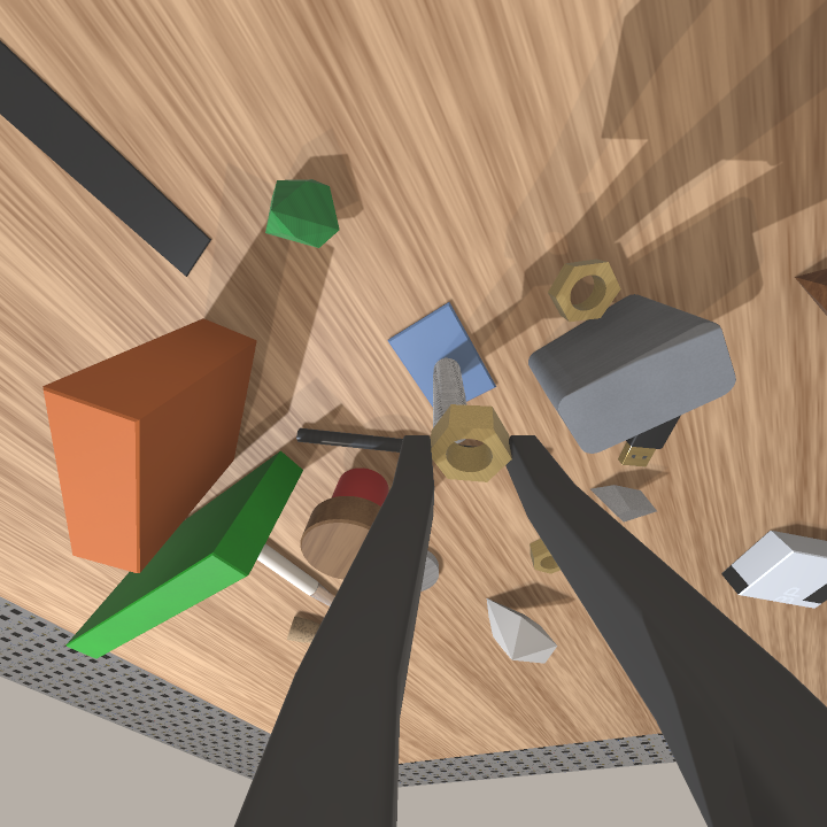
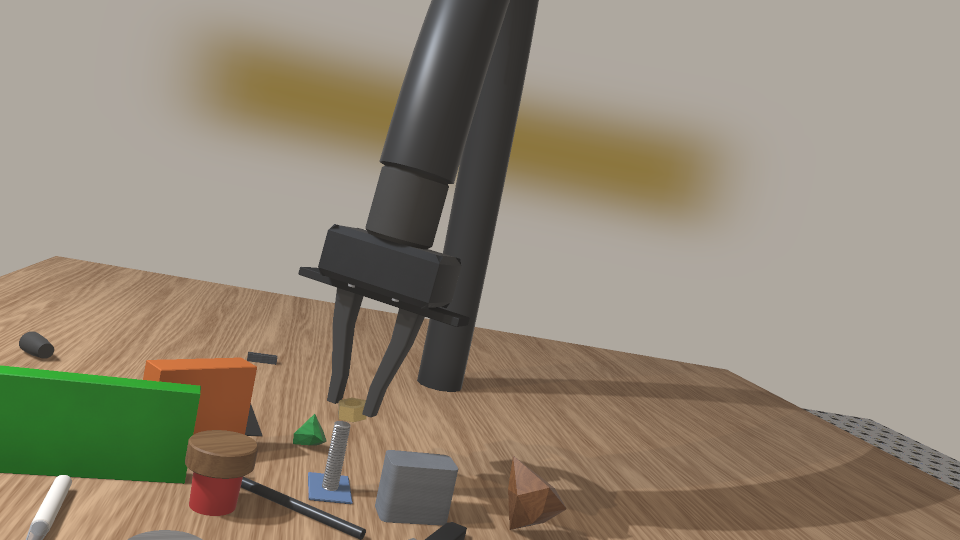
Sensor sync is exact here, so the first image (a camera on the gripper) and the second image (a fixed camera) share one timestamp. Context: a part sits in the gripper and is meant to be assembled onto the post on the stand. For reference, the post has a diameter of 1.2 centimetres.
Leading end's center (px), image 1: [469, 431]
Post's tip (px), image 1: [451, 430]
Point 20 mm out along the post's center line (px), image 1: [455, 472]
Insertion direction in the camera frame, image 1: [0.05, -0.51, 0.86]
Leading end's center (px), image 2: [352, 416]
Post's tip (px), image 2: [342, 423]
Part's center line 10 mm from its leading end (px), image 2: [352, 403]
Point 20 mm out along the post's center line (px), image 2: [347, 396]
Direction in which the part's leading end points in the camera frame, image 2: [-0.07, 0.98, 0.17]
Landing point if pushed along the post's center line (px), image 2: [350, 424]
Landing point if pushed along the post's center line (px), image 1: [467, 421]
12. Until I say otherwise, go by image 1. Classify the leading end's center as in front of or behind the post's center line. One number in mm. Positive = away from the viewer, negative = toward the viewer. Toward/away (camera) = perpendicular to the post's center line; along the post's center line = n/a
-2.5
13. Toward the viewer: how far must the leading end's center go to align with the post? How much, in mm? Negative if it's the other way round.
-2.5
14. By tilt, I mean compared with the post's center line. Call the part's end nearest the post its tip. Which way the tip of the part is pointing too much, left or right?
It points too much to the right.
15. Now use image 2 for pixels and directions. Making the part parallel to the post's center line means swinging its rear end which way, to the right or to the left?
Right
